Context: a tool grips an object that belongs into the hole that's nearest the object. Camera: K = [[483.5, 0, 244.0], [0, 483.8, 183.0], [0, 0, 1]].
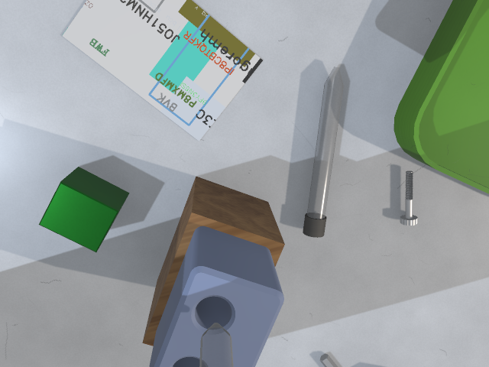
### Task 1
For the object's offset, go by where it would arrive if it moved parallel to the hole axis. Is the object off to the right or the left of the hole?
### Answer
It's off to the right.
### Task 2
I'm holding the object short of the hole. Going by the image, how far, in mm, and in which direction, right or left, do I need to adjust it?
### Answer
0.9 mm, left
